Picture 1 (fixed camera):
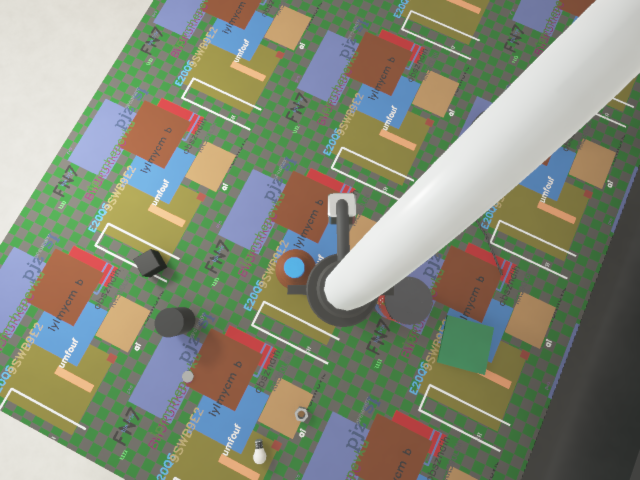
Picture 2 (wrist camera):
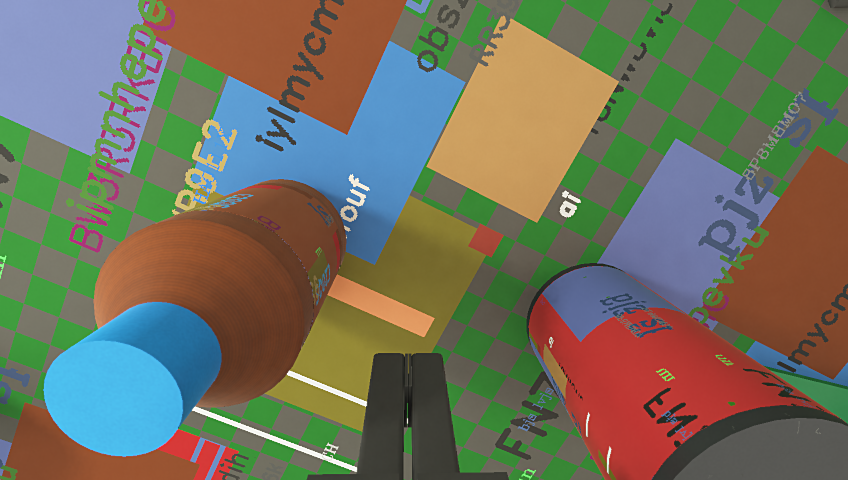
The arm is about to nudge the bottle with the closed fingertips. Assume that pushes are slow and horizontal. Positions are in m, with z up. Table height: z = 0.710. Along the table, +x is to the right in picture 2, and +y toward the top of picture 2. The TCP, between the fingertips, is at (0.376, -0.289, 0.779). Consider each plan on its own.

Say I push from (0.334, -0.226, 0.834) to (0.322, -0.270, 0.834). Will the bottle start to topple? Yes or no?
Yes

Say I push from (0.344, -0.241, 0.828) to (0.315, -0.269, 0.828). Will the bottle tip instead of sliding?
Yes.
